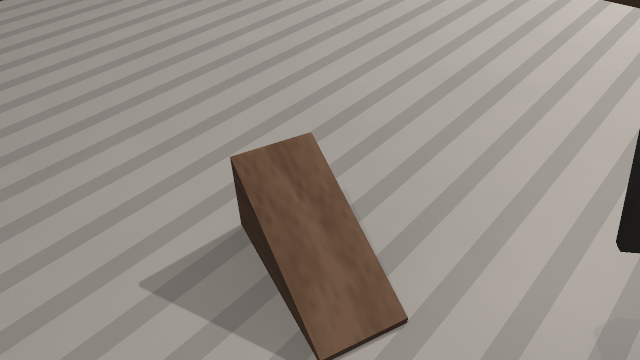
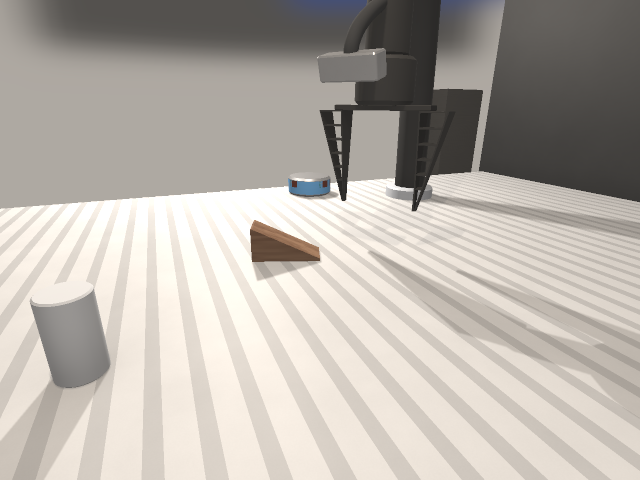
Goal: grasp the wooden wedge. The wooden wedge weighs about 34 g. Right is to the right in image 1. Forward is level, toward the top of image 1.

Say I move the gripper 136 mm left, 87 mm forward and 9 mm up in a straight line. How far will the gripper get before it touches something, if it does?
All the way
